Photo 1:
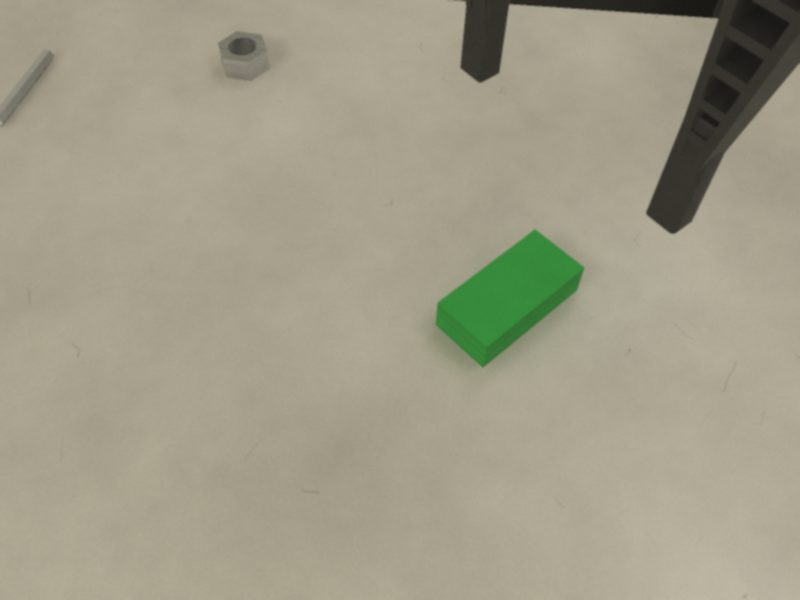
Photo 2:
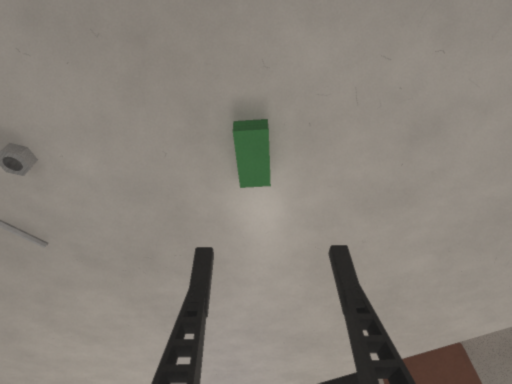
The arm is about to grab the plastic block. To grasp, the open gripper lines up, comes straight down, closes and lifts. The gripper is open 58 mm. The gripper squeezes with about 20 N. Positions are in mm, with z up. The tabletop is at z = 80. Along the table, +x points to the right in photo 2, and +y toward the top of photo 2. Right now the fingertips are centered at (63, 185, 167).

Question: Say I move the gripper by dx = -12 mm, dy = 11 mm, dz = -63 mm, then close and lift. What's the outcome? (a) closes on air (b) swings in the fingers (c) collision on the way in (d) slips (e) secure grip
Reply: a

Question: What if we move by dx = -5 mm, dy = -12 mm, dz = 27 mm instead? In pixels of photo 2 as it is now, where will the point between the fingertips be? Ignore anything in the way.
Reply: (263, 314)

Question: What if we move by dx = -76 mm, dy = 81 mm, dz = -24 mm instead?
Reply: (73, 68)

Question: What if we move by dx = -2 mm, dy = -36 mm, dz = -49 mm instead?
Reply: (262, 224)

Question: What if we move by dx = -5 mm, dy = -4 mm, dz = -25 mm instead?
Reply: (260, 219)

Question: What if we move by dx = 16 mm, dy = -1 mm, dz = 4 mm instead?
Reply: (304, 257)

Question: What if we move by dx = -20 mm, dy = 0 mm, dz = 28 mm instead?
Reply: (230, 304)

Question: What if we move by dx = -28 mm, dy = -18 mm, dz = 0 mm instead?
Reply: (219, 271)

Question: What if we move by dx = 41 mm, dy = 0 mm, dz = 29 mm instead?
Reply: (369, 303)
